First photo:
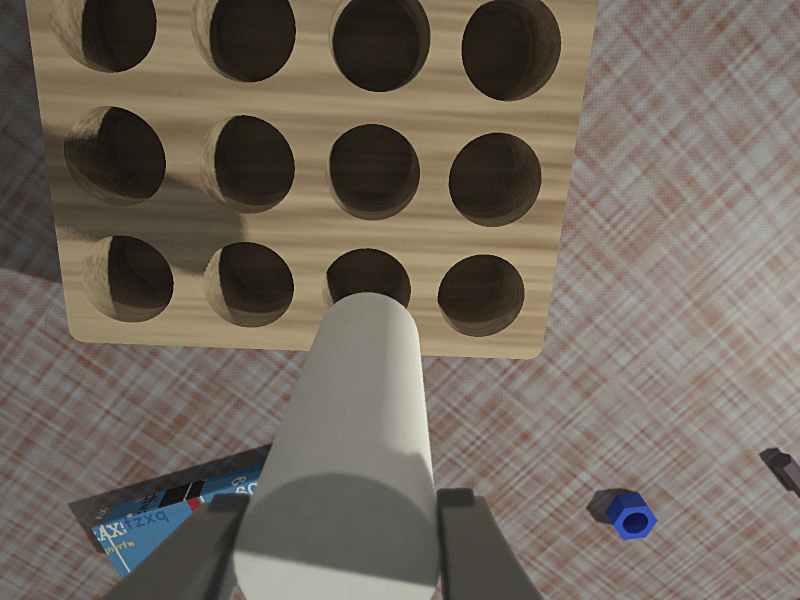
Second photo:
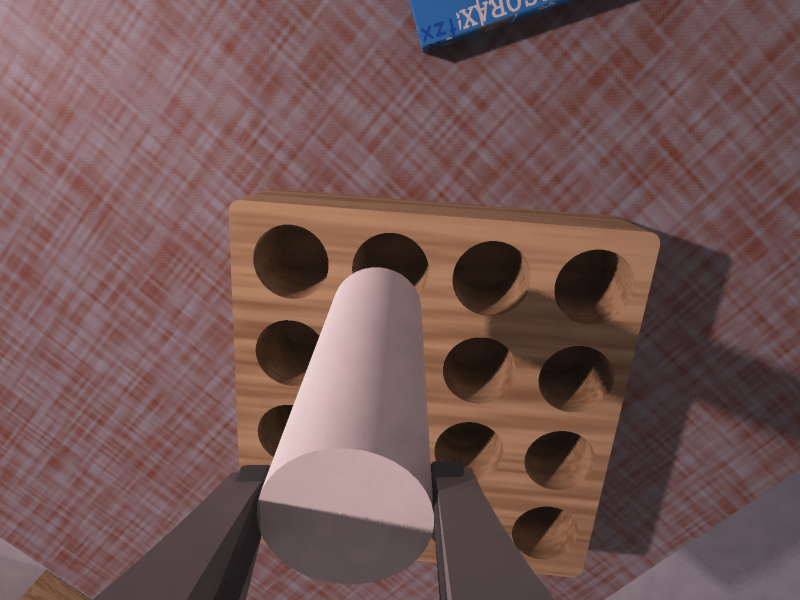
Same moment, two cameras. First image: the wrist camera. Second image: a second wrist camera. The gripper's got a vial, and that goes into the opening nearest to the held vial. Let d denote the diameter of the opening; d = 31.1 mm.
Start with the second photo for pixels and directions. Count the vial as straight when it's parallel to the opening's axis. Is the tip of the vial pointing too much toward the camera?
Yes
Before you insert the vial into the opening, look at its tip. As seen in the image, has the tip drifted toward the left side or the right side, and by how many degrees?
The left side, 4 degrees
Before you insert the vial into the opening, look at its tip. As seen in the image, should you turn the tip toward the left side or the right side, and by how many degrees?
The right side, 4 degrees
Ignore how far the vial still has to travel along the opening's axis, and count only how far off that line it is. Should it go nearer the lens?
Yes
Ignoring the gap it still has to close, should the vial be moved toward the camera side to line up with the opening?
Yes
